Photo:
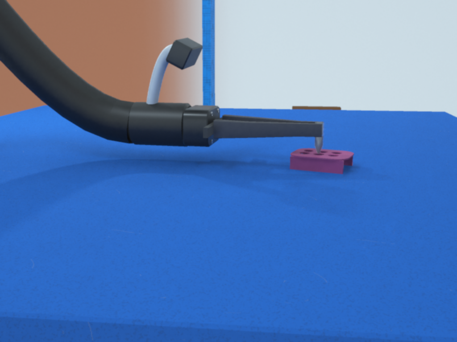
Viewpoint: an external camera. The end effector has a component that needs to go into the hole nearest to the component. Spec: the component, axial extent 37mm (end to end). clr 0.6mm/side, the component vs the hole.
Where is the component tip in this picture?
(318, 153)
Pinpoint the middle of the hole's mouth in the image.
(318, 154)
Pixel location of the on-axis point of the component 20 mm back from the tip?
(319, 136)
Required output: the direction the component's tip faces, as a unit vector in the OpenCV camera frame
[-0.05, 1.00, -0.02]
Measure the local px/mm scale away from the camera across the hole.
0.2
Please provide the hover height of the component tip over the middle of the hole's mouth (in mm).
0.5
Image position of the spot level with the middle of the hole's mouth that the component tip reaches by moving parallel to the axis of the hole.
(318, 154)
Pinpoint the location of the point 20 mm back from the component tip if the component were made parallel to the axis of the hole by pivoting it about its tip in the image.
(318, 136)
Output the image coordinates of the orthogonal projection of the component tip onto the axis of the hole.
(318, 153)
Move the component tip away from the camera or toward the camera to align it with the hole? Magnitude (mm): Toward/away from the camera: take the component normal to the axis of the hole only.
Can't tell exactly from this view: probably between 21.0 mm toward and 5.0 mm away. I'd look again from closer, or from another side.
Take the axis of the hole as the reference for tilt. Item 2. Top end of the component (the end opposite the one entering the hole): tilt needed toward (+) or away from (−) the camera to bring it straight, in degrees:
14°
